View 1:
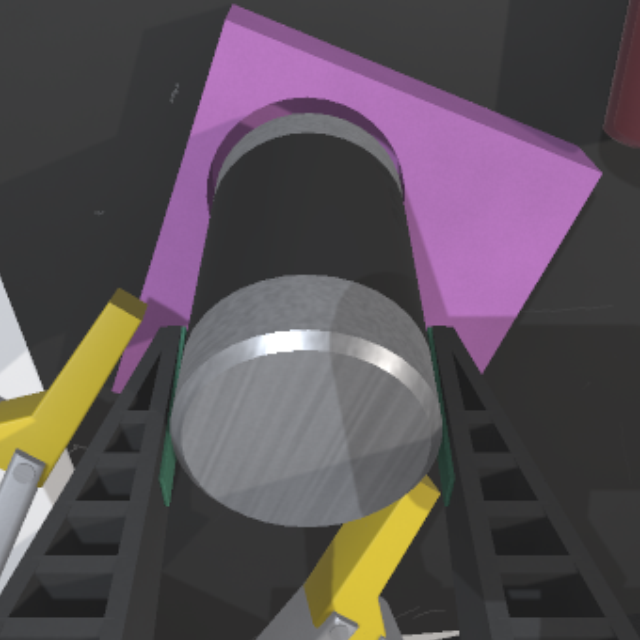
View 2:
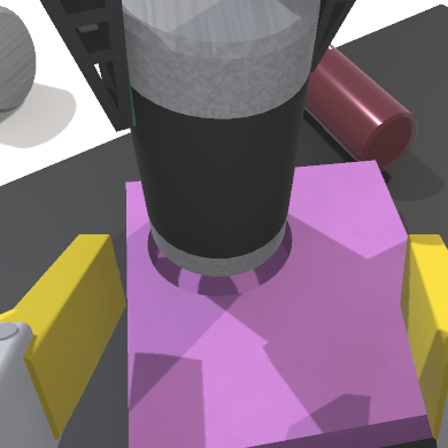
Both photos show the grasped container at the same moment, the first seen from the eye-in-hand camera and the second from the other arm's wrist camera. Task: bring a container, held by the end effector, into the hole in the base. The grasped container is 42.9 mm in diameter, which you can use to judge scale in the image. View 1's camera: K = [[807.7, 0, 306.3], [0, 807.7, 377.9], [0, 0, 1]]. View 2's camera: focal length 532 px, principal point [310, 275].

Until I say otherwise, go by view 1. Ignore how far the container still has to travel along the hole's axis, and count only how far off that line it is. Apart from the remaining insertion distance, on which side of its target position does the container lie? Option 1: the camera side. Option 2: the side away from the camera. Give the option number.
1
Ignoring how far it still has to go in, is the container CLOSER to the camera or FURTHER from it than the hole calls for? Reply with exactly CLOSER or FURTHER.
CLOSER
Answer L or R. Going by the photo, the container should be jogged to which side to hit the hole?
L
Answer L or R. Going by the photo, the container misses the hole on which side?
R
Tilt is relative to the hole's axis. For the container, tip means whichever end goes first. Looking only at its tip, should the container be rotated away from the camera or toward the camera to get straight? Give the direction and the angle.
Away from the camera, 7°
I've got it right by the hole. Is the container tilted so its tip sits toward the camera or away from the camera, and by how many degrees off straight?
Tip toward the camera, 7°
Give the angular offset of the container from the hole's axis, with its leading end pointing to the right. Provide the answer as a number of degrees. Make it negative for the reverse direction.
0
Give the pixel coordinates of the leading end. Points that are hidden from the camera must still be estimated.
[308, 199]
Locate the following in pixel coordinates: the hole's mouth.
[305, 198]
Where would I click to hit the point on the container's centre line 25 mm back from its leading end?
[307, 257]
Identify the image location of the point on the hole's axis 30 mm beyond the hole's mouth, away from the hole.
[305, 251]
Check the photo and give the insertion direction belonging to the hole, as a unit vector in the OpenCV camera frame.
[0.00, -0.55, 0.84]
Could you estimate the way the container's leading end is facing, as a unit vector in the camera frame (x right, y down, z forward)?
[0.01, -0.65, 0.76]
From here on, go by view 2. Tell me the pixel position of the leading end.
[219, 223]
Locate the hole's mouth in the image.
[221, 237]
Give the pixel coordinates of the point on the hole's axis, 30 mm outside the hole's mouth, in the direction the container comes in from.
[214, 168]
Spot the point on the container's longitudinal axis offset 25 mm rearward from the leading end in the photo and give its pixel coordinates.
[218, 171]
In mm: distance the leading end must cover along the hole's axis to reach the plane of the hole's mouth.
5.0 mm
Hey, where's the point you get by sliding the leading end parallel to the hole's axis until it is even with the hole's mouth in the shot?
[220, 233]
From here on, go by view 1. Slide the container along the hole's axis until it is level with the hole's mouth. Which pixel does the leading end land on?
[308, 191]
